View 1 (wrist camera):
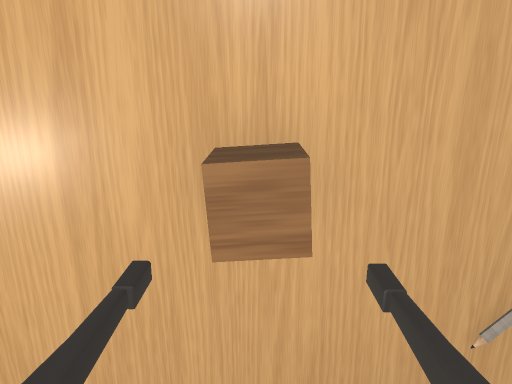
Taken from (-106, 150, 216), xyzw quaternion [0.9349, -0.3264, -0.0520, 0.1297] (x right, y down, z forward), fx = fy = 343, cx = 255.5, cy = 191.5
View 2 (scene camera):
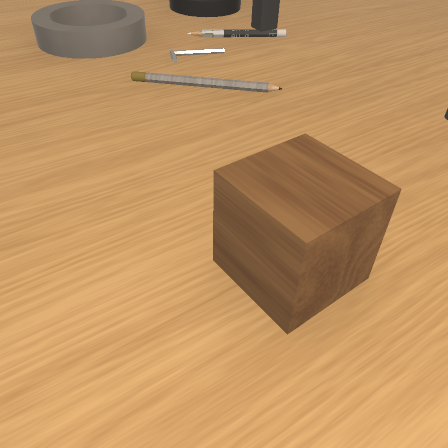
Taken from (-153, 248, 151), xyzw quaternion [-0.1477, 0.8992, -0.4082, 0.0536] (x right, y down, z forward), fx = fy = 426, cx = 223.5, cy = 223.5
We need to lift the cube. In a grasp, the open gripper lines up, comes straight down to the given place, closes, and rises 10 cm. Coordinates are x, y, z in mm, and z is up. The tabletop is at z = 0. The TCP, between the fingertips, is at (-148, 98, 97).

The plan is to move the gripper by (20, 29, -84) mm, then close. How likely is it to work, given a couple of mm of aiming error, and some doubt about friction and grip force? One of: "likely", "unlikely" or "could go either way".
could go either way

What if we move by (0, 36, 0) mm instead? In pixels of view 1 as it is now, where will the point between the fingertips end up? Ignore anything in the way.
(197, 202)

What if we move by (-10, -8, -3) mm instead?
(251, 295)

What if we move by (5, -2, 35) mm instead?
(276, 327)

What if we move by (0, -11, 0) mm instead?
(276, 291)

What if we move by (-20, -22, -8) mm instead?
(253, 324)

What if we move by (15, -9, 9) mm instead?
(308, 278)

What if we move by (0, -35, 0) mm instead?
(312, 332)

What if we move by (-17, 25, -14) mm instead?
(190, 236)
